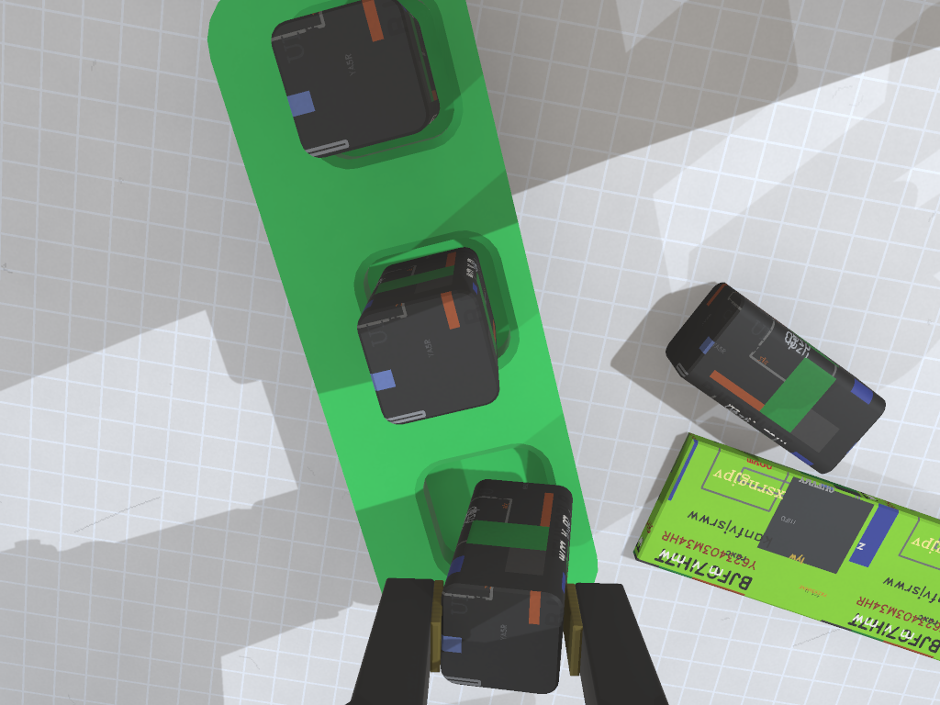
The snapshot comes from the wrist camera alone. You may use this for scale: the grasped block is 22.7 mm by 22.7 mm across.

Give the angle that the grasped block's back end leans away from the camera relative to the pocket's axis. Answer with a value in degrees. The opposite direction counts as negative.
1
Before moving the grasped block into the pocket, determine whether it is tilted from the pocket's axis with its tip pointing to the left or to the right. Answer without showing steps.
Right
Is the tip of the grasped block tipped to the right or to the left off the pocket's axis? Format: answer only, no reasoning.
Right
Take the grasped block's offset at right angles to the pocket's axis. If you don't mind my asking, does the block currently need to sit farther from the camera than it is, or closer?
closer
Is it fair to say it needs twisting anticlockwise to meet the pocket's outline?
Yes
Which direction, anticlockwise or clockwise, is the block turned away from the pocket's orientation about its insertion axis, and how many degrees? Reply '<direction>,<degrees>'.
clockwise,15
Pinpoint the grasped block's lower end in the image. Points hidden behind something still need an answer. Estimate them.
x=522, y=524
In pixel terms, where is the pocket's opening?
x=492, y=514
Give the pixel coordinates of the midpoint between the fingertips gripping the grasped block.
x=503, y=604
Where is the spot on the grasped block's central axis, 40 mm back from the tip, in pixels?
x=502, y=630
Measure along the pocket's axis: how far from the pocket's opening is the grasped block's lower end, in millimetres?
3.6 mm
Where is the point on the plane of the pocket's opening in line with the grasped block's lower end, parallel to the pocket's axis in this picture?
x=521, y=517
